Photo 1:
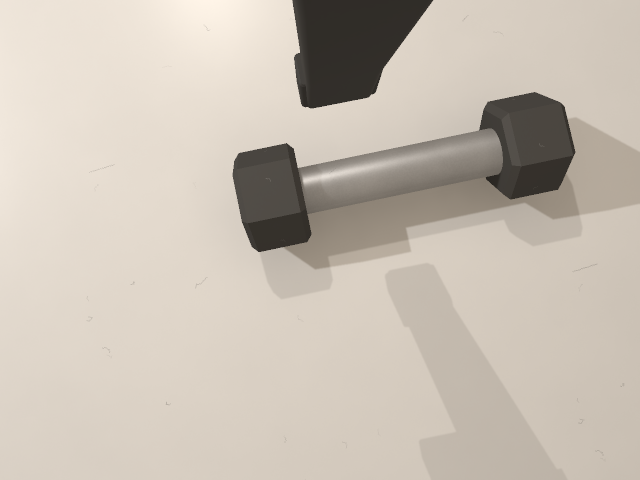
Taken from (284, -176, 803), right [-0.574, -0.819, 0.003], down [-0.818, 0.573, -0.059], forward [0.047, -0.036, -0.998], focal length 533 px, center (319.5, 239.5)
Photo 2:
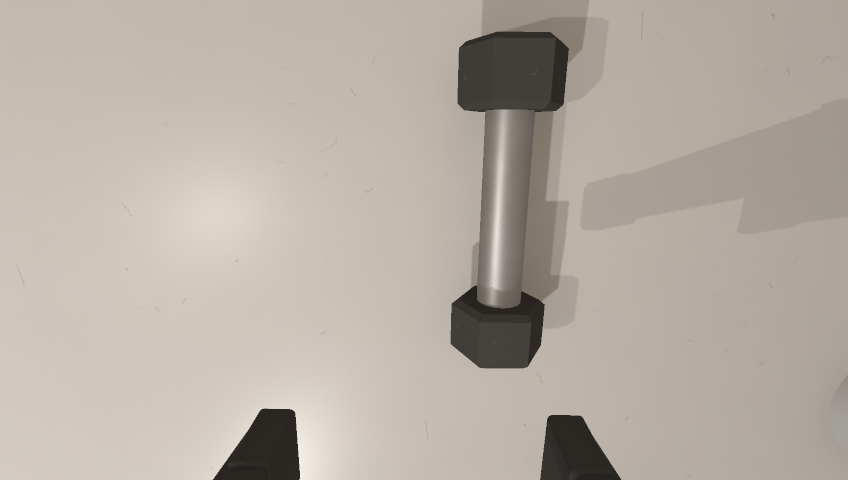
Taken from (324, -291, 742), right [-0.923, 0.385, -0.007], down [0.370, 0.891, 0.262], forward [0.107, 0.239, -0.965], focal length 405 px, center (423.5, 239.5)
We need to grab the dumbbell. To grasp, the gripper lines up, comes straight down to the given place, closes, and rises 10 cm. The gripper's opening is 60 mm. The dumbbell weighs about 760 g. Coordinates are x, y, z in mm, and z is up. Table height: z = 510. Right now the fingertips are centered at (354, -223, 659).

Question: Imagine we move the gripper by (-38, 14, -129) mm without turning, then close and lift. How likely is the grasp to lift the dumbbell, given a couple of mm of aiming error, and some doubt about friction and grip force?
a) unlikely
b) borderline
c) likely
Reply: b

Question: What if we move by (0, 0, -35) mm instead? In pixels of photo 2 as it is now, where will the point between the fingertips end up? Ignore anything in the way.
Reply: (422, 366)

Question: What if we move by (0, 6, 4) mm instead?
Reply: (428, 478)
